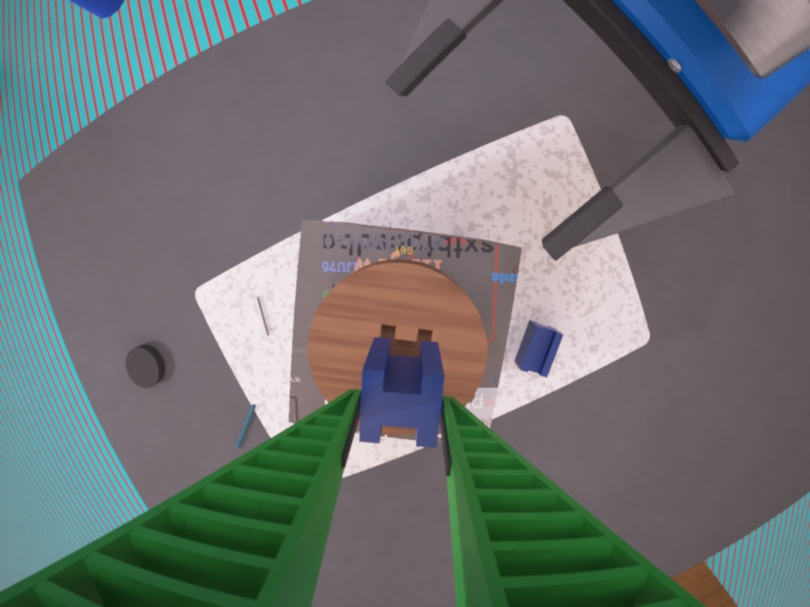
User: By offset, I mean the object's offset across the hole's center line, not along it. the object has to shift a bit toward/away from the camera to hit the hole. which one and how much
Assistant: away, 6.1 mm

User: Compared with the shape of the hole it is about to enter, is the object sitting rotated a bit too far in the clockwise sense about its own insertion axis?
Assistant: No
